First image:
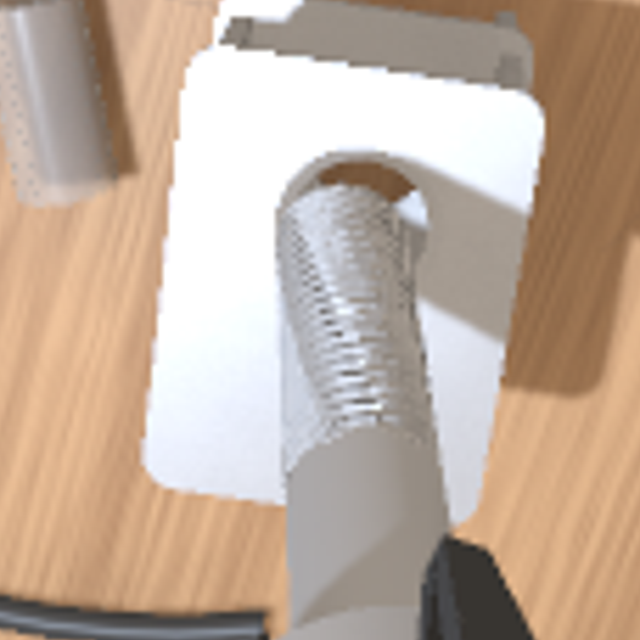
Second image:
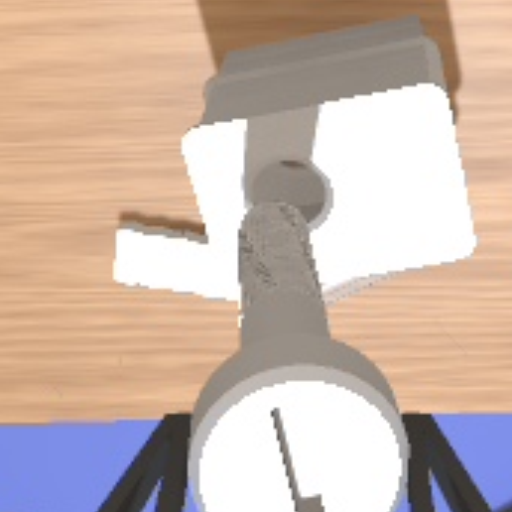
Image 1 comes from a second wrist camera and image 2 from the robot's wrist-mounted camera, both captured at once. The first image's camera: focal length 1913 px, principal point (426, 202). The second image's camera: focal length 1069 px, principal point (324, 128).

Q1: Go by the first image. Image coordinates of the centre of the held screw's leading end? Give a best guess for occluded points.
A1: (340, 238)
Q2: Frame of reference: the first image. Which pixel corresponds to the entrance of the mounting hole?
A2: (359, 228)
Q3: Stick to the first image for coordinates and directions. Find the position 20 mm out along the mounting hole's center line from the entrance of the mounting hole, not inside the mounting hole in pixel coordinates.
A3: (350, 285)
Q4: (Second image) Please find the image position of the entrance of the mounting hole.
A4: (288, 196)
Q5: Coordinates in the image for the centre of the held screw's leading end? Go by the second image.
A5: (272, 233)
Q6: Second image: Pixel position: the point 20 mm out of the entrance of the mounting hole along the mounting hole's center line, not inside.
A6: (281, 239)
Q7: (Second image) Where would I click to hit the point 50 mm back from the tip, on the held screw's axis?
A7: (284, 329)
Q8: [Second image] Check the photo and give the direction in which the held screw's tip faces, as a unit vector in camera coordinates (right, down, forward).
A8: [-0.09, -0.24, 0.97]
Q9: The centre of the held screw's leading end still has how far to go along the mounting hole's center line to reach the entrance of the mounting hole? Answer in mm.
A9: 12.9 mm
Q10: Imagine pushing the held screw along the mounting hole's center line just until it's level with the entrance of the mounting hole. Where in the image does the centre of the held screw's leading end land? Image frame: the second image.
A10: (277, 206)
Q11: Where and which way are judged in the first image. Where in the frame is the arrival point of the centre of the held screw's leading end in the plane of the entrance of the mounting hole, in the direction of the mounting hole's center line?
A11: (346, 204)
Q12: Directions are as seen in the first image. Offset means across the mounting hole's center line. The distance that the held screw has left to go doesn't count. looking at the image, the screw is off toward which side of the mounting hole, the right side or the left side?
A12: the left side
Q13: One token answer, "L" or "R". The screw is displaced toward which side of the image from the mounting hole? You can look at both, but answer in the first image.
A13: L
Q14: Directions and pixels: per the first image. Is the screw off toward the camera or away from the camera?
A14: toward the camera
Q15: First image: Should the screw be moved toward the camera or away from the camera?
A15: away from the camera
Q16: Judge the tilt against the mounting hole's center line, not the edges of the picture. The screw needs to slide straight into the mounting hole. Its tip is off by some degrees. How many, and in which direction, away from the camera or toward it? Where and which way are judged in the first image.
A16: 8.9 degrees, toward the camera.
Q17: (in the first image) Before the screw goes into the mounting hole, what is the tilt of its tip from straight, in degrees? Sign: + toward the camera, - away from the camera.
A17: +8.9°
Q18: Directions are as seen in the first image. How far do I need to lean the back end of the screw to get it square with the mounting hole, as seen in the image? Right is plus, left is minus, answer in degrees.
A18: -7.4°
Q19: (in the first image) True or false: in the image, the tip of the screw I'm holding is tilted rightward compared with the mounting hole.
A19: False
